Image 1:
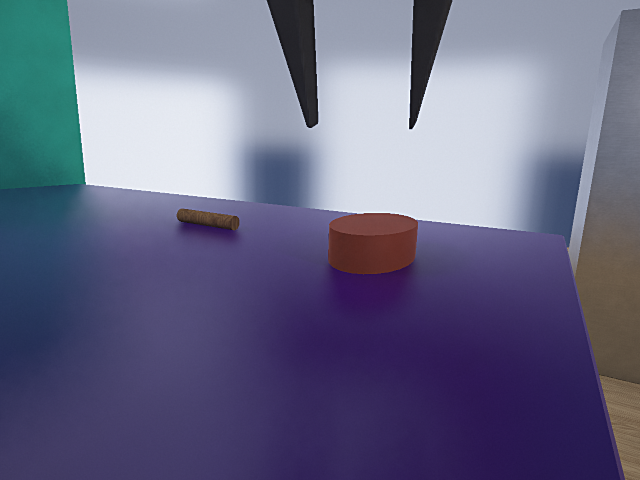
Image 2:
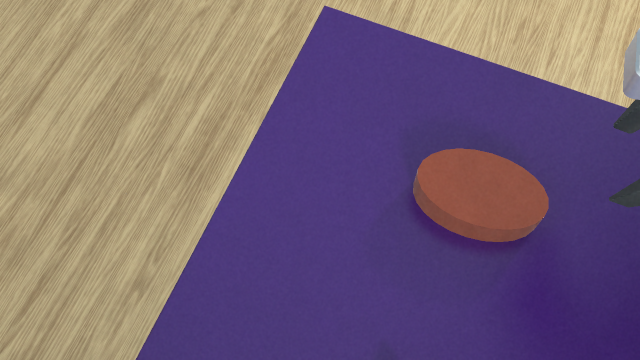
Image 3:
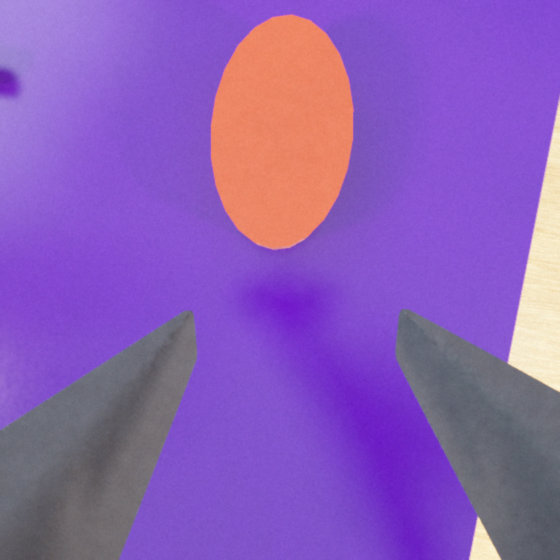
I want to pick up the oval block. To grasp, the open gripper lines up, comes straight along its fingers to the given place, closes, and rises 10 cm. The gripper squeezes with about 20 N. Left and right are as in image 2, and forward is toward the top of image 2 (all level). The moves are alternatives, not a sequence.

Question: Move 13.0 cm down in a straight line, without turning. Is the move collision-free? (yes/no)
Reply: no

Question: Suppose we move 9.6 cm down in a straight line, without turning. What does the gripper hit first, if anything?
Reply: Nothing

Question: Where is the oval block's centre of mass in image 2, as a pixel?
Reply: (478, 195)
